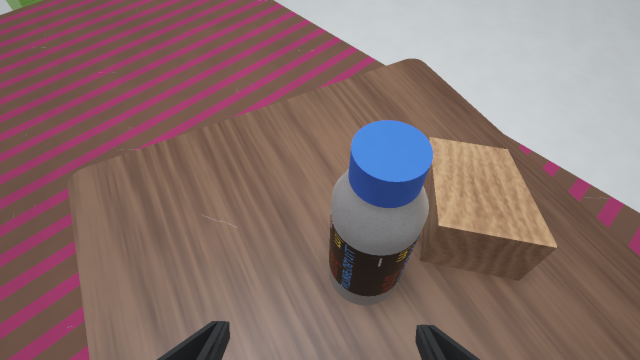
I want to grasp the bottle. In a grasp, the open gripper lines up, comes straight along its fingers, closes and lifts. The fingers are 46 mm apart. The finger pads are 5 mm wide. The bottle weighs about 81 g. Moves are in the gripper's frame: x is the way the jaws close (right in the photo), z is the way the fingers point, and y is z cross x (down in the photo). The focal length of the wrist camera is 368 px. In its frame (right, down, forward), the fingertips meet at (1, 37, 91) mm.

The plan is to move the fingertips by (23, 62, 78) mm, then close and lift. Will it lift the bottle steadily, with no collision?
No

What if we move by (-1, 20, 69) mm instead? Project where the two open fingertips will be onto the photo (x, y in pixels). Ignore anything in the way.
(269, 271) and (373, 272)
